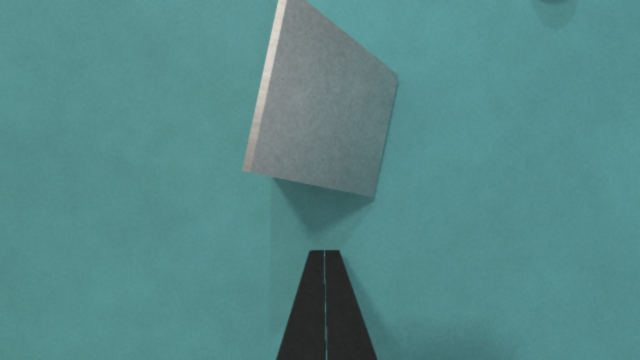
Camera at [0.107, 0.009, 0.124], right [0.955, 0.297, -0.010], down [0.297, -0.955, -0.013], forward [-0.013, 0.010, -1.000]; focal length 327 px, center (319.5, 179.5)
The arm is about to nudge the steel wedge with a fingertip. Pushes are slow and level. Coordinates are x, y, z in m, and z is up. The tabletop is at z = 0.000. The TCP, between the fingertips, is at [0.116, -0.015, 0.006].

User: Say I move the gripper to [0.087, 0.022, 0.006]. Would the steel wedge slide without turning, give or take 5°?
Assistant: No

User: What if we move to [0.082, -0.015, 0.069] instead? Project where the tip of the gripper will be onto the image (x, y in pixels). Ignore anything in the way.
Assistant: [137, 277]

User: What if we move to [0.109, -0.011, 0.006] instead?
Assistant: [310, 239]

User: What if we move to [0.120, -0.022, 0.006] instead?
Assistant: [330, 277]

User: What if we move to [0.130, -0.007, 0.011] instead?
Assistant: [371, 250]
